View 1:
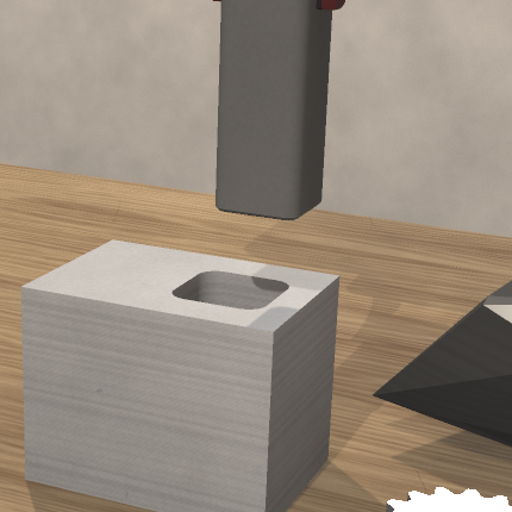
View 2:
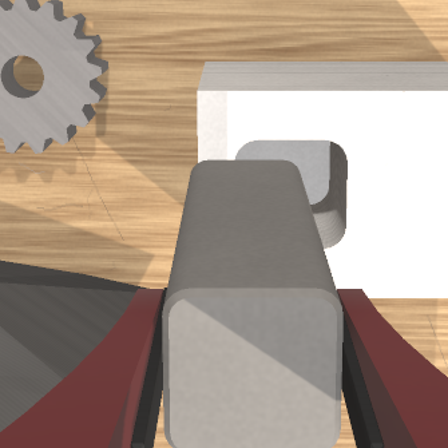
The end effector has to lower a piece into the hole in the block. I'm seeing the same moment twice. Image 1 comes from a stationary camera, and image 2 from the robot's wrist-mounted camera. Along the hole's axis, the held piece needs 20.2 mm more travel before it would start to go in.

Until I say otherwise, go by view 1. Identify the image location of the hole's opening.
[231, 289]
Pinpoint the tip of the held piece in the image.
[269, 206]
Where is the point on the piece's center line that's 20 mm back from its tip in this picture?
[273, 109]
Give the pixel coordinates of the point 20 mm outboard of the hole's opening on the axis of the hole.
[234, 198]
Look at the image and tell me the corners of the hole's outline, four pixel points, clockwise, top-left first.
[164, 295], [206, 268], [295, 283], [258, 312]
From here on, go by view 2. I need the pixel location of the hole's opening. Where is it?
[290, 195]
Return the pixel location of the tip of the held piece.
[245, 212]
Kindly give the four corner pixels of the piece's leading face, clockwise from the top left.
[194, 163], [296, 163], [295, 260], [195, 260]
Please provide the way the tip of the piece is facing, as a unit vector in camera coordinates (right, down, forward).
[0.00, -0.17, 0.99]
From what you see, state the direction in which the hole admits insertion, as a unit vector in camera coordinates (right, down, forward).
[0.00, -0.17, 0.99]
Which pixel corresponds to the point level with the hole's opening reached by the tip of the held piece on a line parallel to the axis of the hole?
[243, 180]
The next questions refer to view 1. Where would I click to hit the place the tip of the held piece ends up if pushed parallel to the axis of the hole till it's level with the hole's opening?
[264, 299]
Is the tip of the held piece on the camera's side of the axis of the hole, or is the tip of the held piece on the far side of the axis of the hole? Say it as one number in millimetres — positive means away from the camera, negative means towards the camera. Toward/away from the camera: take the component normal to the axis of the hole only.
-5.9
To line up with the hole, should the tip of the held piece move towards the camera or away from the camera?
away
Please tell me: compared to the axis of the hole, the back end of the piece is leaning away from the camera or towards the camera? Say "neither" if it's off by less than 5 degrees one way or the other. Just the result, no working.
neither
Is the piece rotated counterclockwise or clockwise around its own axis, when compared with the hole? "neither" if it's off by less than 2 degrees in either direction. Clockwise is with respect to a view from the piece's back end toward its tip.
neither
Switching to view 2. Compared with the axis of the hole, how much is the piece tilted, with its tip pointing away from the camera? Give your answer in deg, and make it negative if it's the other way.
0
